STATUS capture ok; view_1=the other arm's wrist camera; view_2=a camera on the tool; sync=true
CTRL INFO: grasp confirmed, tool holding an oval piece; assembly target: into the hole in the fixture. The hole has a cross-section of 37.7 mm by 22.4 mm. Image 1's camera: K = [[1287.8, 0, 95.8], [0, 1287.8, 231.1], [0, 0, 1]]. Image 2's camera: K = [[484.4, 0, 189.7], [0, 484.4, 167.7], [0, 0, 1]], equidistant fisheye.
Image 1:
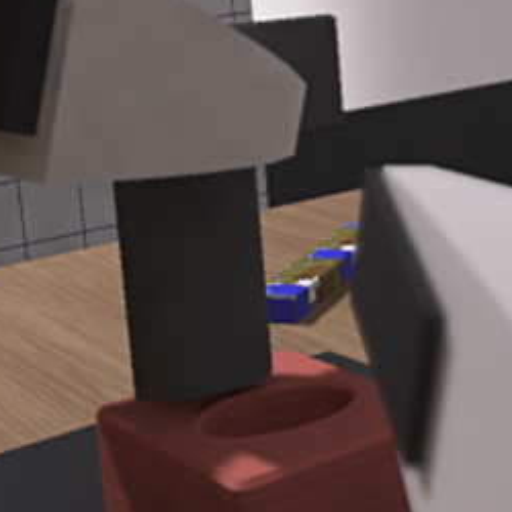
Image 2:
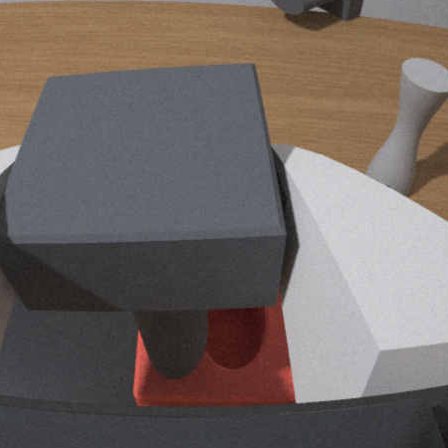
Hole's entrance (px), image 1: [276, 407]
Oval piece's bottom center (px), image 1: [204, 381]
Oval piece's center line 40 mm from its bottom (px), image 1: [188, 207]
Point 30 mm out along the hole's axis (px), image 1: [266, 274]
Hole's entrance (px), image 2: [232, 315]
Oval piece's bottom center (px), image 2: [175, 327]
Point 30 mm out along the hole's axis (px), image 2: [239, 267]
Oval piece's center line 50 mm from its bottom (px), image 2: [156, 229]
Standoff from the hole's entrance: 3 mm
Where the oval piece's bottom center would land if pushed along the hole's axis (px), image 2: [176, 331]
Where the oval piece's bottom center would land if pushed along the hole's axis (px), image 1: [206, 393]
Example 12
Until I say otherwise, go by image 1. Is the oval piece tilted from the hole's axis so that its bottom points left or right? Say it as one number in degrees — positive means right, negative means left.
0
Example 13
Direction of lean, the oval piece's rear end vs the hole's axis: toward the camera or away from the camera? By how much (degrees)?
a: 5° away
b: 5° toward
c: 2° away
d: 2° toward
a
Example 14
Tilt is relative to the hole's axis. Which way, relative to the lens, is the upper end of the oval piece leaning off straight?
Away from the lens
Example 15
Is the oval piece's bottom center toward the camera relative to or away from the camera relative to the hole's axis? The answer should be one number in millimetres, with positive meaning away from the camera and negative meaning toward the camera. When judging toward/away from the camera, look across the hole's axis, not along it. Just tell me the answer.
12
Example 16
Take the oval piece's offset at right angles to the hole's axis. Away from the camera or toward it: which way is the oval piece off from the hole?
away
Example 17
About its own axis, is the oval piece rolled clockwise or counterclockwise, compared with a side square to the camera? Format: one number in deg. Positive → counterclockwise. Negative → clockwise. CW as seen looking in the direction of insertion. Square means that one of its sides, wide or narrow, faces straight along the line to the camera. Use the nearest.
34
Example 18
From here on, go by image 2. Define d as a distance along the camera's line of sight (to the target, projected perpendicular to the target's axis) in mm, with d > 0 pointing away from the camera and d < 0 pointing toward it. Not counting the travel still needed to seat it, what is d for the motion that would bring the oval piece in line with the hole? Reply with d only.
7
